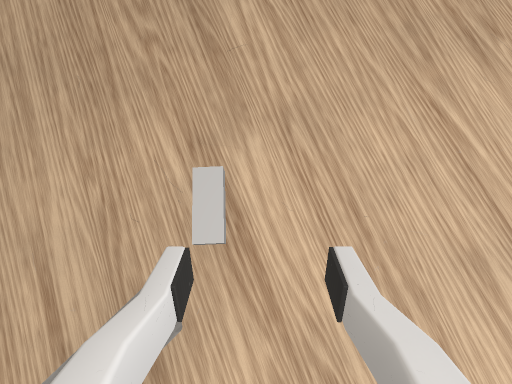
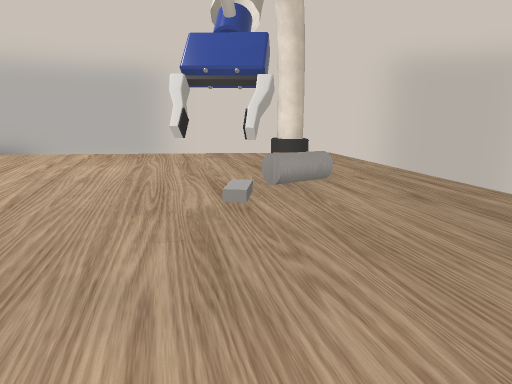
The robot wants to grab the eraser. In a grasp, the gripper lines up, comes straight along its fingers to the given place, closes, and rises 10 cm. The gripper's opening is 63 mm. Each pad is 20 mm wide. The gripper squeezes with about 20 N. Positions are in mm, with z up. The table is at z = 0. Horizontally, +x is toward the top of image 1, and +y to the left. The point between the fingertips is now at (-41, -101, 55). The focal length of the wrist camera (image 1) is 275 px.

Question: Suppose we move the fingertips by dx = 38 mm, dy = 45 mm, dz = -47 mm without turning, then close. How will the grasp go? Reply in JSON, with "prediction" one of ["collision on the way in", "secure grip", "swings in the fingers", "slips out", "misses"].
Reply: {"prediction": "secure grip"}
